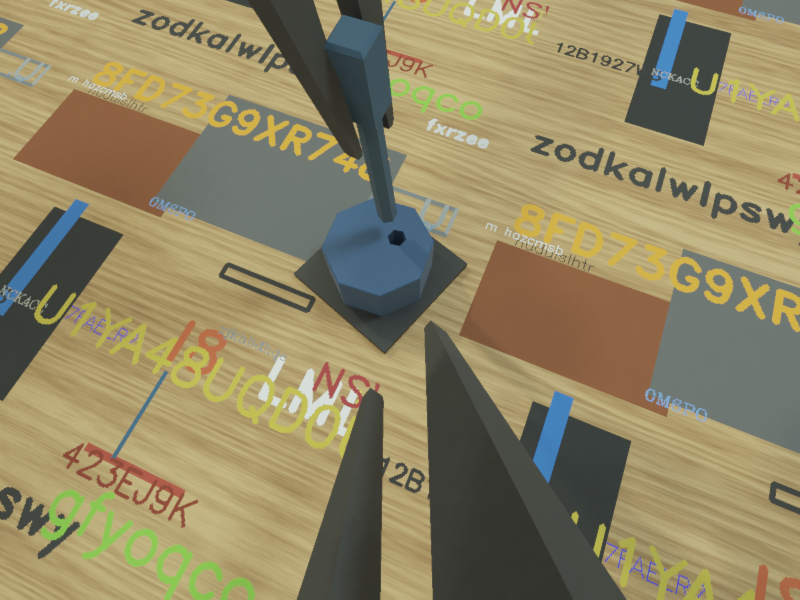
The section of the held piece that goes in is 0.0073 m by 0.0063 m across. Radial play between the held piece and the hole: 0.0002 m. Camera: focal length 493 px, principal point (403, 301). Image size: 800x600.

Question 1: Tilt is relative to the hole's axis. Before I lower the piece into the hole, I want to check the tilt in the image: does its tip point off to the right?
Yes

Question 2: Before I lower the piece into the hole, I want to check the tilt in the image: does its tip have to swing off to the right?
No

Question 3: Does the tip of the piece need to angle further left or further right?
Further left

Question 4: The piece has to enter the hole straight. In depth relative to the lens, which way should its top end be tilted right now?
Away from the lens

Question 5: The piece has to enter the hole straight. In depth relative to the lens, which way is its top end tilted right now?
Toward the lens

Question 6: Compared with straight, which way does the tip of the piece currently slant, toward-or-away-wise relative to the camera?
Away from the camera

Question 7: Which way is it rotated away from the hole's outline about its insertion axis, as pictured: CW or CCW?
CCW

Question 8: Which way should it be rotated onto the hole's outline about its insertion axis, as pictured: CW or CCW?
CW

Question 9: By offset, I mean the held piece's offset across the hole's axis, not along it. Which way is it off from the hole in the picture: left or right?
Left

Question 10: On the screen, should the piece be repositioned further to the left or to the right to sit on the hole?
It should be repositioned further to the right.

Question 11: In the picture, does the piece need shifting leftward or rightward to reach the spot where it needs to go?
It needs shifting rightward.

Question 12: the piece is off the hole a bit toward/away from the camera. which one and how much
away, 3.8 mm
